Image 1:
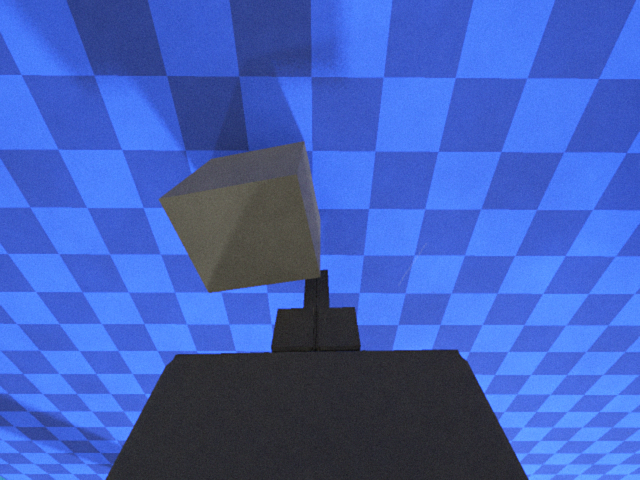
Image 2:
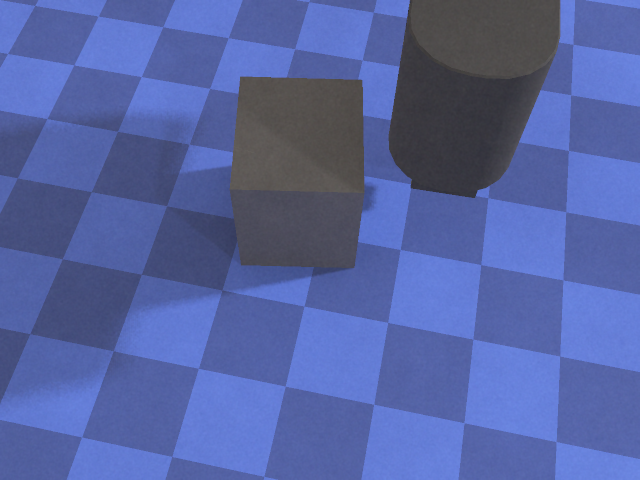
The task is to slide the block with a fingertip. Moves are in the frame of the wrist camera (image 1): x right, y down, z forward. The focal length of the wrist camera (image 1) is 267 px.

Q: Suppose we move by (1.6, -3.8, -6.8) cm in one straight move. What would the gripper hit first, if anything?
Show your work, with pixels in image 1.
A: Path of the gripper's tip: (317, 281) to (368, 189)
Height above the table: 1.8 cm to 5.6 cm
After 2.1 cm, a finger hits the block at (291, 280).
Answer: The block

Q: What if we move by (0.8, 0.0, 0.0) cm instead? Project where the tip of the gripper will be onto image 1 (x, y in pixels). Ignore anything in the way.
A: (331, 281)

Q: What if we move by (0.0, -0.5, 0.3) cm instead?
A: (317, 270)

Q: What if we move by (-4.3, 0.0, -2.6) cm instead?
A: (222, 290)

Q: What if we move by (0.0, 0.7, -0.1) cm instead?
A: (317, 293)

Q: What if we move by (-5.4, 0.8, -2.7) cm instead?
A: (198, 308)

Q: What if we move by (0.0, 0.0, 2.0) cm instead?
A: (317, 276)
